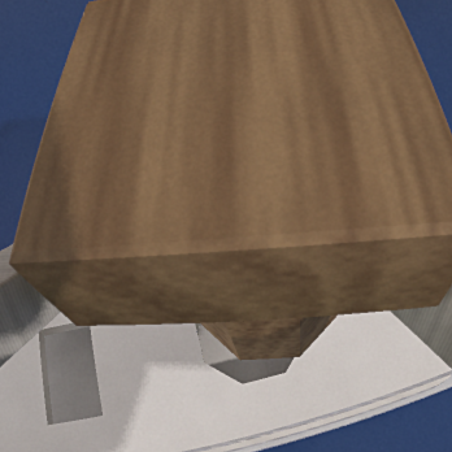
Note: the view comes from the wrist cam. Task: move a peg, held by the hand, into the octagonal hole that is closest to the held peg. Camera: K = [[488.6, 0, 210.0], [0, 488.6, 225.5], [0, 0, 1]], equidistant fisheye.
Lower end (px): (267, 293)
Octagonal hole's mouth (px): (250, 330)
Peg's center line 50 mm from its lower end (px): (249, 177)
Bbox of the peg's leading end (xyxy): [199, 233, 337, 359]
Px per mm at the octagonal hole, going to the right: 2.9
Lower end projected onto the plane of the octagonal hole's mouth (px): (263, 346)

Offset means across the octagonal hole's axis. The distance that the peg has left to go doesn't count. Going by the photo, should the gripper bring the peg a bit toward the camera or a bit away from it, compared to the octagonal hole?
A bit away from the camera, 5.9 mm.

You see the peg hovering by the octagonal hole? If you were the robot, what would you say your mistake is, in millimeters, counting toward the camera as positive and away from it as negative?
+5.9 mm

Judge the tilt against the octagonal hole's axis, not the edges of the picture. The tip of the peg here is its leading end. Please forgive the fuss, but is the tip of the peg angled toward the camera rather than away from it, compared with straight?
No

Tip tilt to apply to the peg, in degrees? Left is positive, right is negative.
+5.1°

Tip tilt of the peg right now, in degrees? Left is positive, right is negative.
-5.1°
